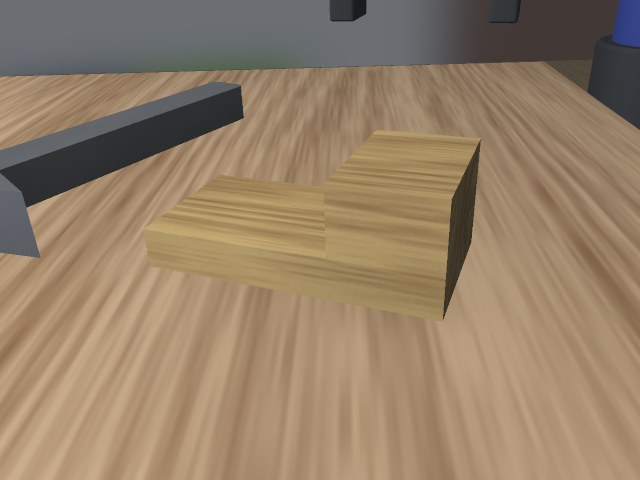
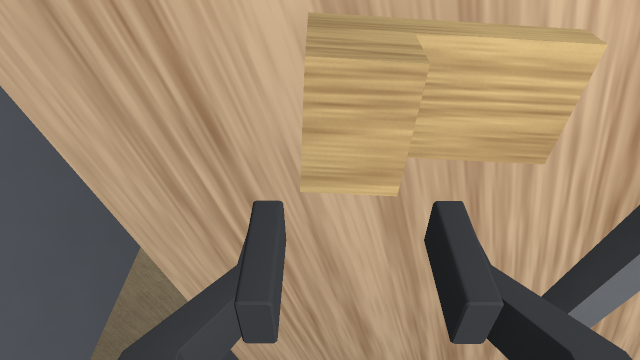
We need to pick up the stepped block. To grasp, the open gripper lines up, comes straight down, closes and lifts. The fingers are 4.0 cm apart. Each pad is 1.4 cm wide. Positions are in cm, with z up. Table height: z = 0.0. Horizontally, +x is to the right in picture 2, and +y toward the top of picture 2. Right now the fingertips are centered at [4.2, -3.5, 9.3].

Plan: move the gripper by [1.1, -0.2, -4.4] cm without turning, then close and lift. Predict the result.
The fingers miss it, and close on air.

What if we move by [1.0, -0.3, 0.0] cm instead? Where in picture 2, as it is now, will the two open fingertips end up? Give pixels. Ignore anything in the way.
[322, 230] and [462, 230]

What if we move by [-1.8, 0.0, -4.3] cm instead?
[242, 135] and [352, 135]

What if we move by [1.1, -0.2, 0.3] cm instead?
[323, 235] and [467, 236]

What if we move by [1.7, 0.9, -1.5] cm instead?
[343, 162] and [479, 162]
